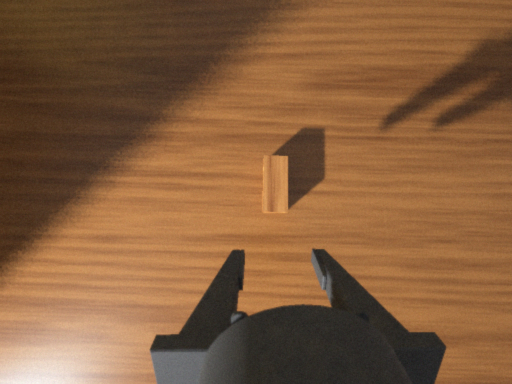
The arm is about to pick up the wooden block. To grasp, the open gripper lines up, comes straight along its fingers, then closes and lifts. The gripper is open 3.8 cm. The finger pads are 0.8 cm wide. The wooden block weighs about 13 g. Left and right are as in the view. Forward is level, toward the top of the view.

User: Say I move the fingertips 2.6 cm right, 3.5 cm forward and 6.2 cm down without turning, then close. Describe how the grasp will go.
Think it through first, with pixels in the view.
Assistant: Open fingertips: (279, 201) and (324, 201)
Their height above the table: 1.5 cm
Way in: a finger hits the wooden block at (279, 210).
Answer: A finger hits the wooden block on the way in.

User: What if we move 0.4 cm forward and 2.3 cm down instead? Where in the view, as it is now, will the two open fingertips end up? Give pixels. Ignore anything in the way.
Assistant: (246, 244) and (303, 243)

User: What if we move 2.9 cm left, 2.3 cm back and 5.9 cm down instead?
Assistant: (212, 273) and (259, 273)
